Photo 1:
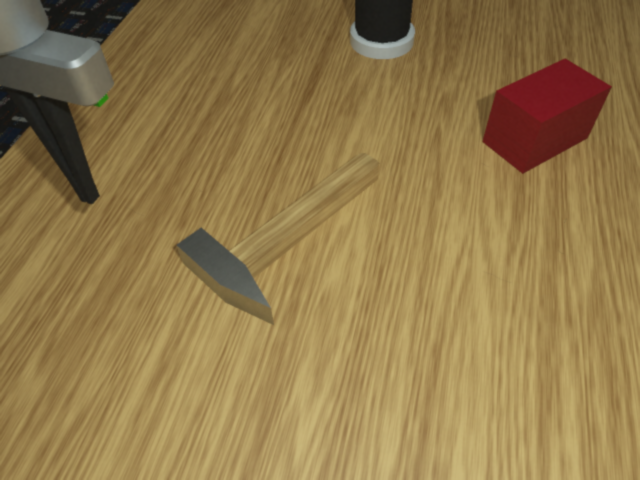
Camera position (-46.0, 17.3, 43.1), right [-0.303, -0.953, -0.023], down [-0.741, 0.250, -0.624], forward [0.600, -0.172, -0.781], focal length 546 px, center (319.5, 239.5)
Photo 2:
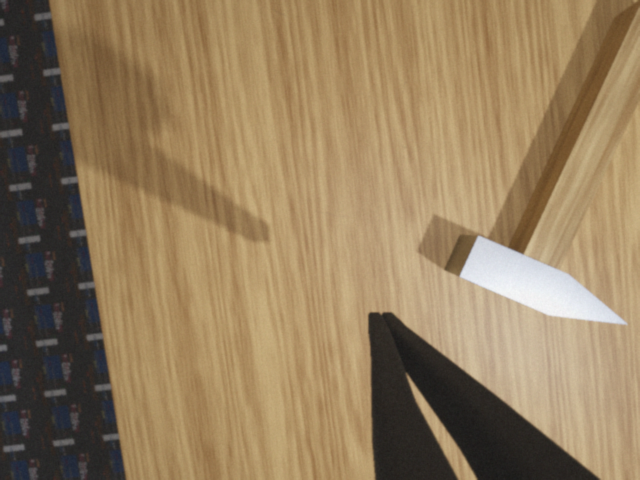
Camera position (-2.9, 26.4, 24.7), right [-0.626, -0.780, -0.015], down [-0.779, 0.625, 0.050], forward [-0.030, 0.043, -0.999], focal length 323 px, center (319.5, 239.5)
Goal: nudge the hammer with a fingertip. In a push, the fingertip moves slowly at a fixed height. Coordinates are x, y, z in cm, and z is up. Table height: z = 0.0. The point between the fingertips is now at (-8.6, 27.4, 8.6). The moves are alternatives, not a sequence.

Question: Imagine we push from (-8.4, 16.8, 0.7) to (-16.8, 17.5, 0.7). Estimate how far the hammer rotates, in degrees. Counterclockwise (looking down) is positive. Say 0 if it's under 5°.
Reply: 0

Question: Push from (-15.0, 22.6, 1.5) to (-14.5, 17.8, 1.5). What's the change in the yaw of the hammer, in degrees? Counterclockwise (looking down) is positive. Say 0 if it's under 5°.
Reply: 0

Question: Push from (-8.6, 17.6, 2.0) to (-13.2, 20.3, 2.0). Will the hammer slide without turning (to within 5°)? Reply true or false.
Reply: false

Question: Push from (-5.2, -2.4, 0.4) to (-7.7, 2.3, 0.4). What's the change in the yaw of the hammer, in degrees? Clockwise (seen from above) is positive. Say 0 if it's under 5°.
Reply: 0

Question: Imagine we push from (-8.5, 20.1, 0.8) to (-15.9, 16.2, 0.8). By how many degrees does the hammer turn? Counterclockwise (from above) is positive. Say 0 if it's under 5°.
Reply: 0

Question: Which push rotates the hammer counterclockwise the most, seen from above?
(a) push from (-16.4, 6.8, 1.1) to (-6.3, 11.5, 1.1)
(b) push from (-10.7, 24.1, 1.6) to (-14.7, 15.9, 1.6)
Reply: (a)

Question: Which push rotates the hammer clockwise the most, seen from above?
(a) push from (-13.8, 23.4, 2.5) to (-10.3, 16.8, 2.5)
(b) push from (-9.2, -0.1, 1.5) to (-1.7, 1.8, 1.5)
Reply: (a)
